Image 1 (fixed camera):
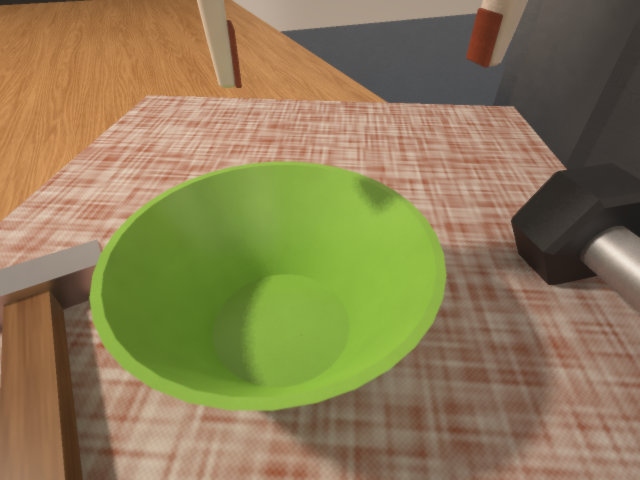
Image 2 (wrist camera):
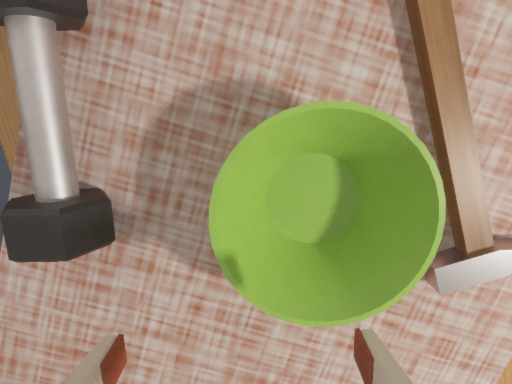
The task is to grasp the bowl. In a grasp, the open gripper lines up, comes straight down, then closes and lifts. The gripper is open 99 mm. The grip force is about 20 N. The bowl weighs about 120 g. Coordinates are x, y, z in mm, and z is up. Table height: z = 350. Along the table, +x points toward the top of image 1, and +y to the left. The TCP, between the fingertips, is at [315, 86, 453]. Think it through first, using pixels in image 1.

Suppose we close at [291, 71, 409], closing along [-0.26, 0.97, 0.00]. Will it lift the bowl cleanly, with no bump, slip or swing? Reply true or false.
Open fingertips: [283, 216] and [498, 183]
Their height above the table: 59 mm
Way in: clear.
Between the pads: nothing. They close 4 mm short of it.
Answer: false
